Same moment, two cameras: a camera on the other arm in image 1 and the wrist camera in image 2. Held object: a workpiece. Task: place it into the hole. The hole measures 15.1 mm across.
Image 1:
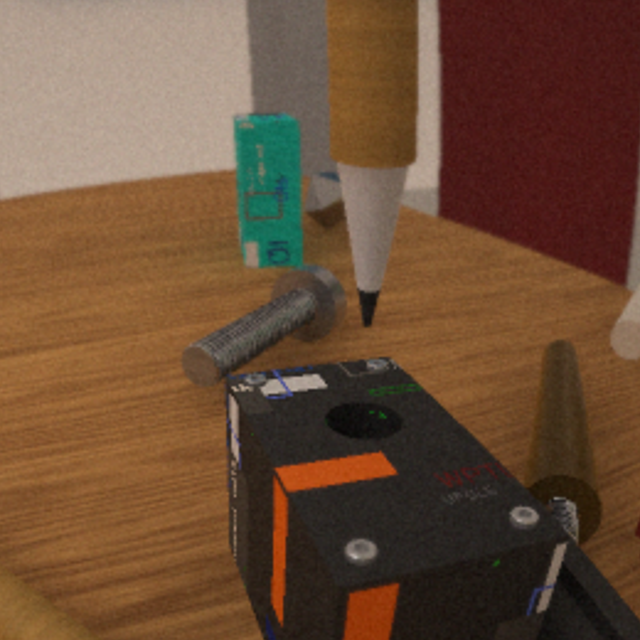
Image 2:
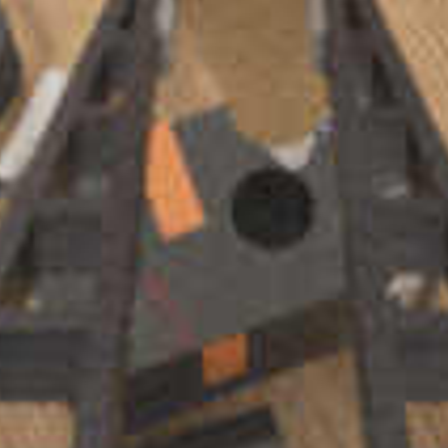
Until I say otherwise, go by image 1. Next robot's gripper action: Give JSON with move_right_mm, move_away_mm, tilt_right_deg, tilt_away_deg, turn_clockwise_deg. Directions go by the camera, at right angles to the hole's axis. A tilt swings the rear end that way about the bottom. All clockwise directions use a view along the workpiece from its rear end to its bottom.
{"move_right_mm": 0.4, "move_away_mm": -4.1, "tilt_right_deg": -1, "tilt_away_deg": 7, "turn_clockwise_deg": 0}
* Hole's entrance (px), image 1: (364, 420)
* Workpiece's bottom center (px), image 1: (366, 325)
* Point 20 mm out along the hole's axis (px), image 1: (369, 321)
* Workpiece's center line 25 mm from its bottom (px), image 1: (372, 196)
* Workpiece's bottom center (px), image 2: (299, 172)
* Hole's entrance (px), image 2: (272, 208)
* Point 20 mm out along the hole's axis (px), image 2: (274, 168)
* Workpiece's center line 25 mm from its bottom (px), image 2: (283, 117)
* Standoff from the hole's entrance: 18 mm
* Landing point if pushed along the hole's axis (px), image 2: (295, 206)
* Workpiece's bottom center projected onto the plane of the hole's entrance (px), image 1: (362, 410)
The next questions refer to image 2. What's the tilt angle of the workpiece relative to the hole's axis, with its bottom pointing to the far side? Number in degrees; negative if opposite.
1
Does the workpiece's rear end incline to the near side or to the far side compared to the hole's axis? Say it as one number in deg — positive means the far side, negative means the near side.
-1
